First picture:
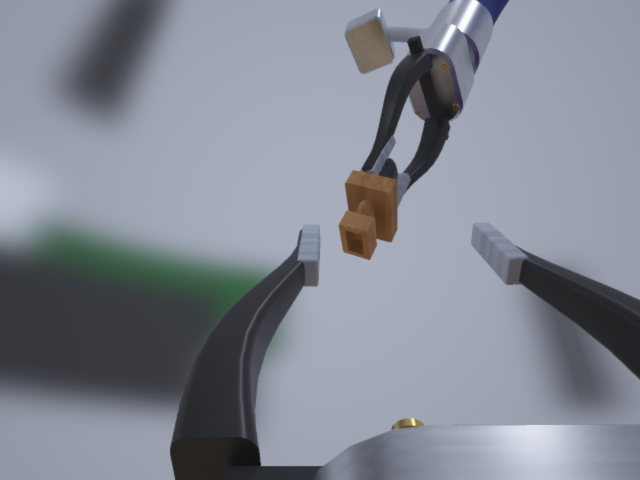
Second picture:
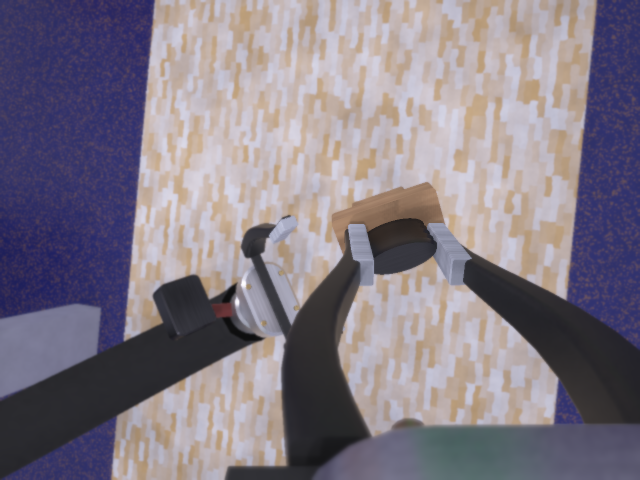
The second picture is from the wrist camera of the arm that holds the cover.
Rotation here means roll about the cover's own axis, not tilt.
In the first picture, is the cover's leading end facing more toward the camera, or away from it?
Toward

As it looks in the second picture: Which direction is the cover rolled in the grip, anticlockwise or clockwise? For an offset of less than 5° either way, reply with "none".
Anticlockwise

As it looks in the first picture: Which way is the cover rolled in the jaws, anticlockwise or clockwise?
Clockwise

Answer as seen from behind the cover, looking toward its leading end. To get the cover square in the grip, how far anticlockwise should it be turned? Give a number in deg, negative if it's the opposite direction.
-18.9
